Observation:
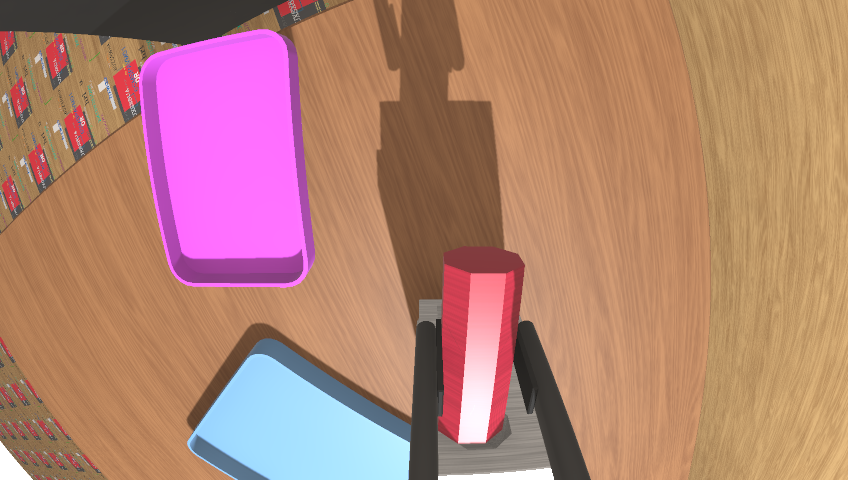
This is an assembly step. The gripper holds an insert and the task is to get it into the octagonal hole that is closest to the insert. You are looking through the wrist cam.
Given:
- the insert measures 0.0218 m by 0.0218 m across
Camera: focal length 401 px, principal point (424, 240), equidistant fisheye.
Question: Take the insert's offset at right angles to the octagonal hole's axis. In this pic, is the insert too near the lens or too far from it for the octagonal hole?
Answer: Too near
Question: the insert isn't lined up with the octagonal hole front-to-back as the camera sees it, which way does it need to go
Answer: back, away from the camera
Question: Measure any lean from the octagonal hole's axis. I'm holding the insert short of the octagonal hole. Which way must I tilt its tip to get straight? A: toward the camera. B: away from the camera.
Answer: B
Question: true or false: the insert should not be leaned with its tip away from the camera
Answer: false
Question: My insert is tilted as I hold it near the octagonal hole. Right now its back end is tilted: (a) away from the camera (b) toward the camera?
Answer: a
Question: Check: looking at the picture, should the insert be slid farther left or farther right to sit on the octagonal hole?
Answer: Farther right
